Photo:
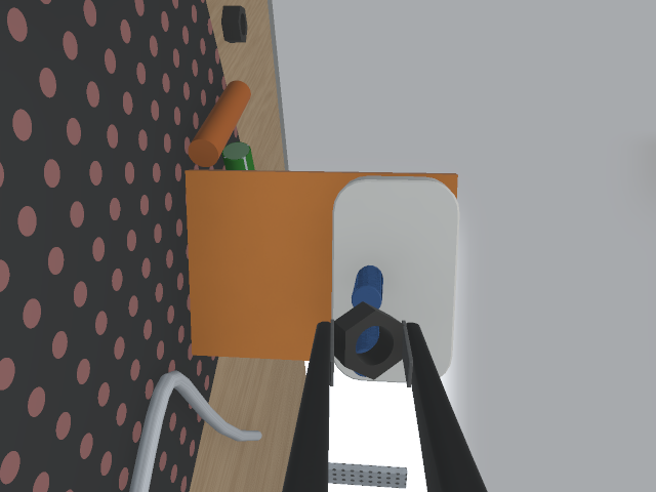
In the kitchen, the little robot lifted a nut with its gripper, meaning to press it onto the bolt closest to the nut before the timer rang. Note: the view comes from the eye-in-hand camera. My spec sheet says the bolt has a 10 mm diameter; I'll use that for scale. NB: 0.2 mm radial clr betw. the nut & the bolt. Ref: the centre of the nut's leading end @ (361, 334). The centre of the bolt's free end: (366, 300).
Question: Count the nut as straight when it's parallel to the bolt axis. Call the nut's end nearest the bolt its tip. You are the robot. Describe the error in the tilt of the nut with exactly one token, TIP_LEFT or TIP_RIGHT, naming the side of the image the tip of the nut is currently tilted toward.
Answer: TIP_LEFT
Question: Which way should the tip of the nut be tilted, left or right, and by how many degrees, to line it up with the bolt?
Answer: Right, 26 degrees
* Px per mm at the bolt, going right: 3.2
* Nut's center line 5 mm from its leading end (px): (369, 340)
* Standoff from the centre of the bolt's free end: 32.5 mm
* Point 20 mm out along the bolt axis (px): (363, 320)
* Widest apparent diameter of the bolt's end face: 30 px
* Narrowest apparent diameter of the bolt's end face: 29 px
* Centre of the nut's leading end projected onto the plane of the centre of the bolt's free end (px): (366, 300)
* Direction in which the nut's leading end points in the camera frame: [-0.34, -0.19, 0.92]
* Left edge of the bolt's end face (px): (351, 298)
